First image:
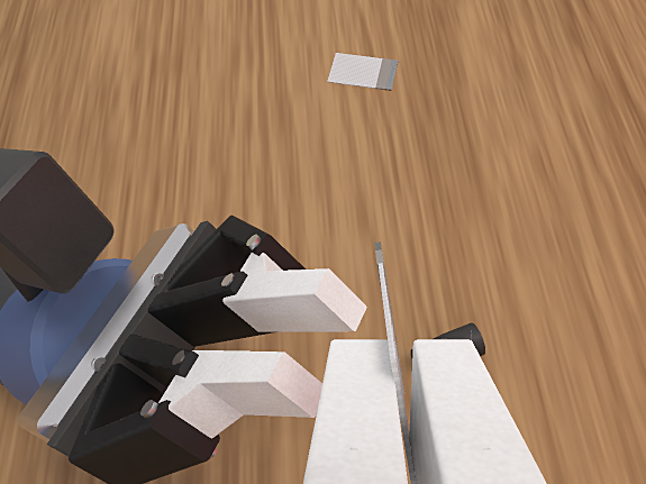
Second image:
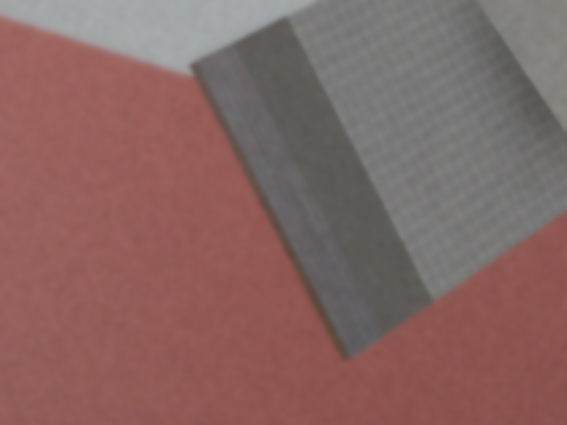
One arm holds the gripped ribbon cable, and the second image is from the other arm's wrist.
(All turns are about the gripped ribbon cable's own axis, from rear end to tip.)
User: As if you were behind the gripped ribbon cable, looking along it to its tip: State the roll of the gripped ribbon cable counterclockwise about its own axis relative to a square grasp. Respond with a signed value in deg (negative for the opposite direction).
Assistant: 10
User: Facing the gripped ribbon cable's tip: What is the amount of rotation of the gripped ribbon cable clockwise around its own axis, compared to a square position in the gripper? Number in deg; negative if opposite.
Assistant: 10
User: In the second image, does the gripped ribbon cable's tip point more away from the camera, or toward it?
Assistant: toward
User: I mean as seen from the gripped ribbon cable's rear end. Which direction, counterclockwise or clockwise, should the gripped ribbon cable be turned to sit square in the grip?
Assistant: clockwise
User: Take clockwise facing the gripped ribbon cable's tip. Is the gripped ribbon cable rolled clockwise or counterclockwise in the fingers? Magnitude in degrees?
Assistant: 10° clockwise
